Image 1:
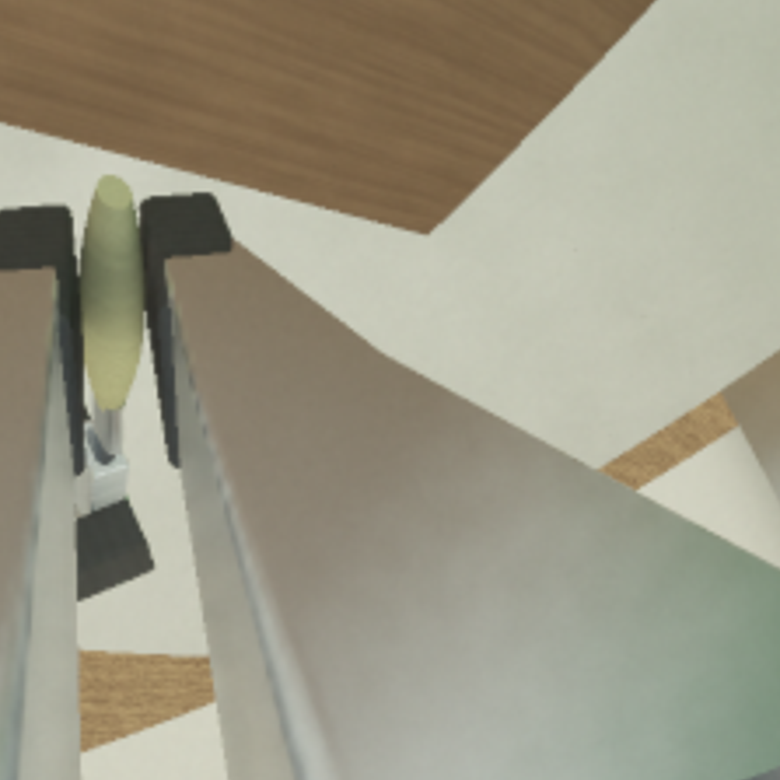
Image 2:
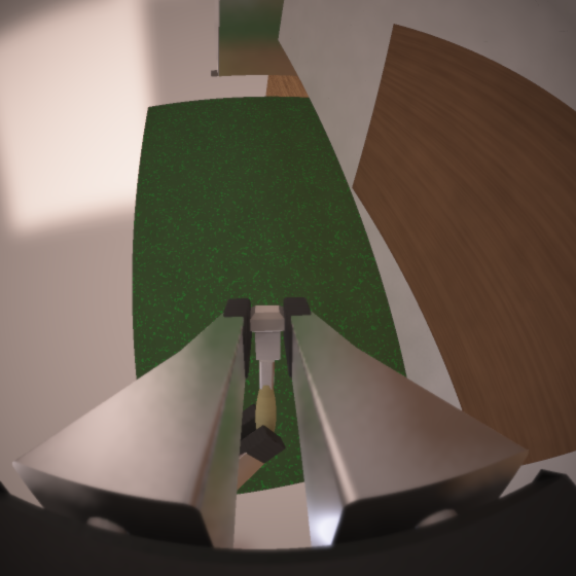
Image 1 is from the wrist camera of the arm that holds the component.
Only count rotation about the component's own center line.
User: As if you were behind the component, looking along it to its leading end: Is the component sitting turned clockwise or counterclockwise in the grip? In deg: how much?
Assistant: Counterclockwise, 23°
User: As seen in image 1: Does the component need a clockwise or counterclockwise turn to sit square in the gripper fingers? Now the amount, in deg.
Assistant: Clockwise, 23°
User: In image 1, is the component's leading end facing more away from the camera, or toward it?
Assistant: Away
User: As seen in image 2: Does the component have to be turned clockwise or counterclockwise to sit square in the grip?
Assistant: Counterclockwise
